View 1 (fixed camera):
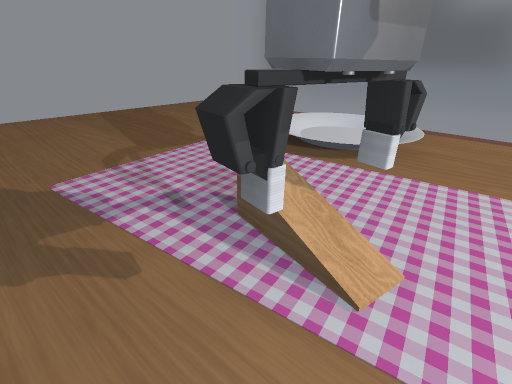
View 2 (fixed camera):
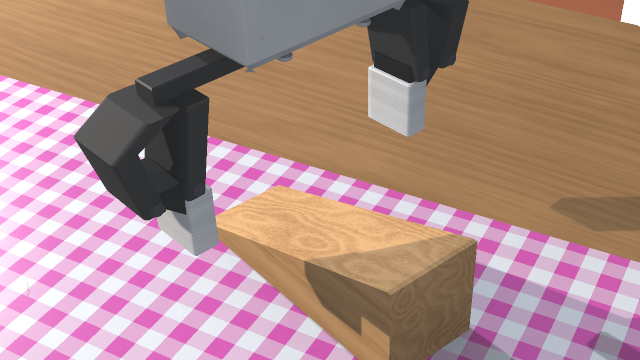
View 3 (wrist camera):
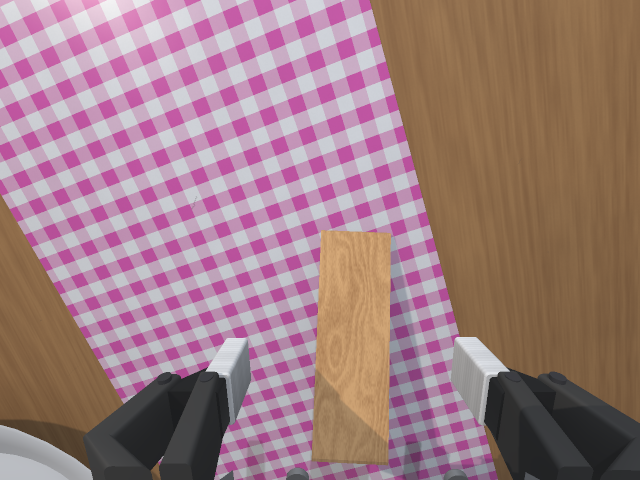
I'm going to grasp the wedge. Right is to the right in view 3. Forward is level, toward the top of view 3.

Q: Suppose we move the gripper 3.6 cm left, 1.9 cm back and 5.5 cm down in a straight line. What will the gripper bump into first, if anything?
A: The wedge
